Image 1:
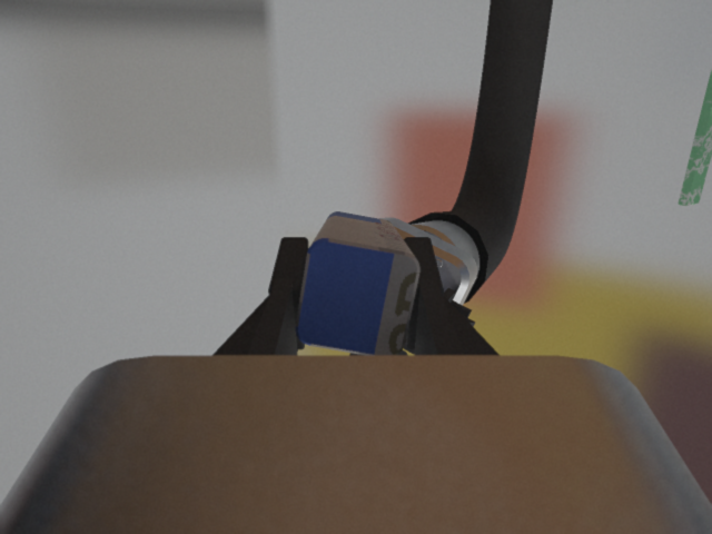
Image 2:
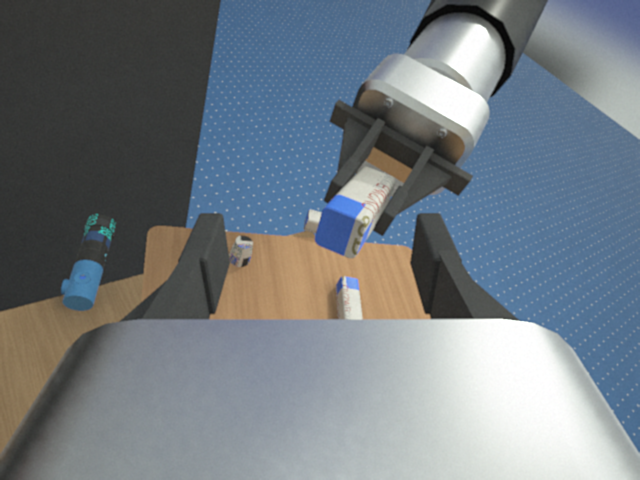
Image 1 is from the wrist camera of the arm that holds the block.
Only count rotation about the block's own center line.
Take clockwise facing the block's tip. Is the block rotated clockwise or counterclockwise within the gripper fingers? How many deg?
counterclockwise, 10°
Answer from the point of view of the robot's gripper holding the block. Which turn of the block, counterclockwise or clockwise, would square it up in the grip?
counterclockwise
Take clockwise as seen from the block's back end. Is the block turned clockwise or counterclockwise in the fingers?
clockwise
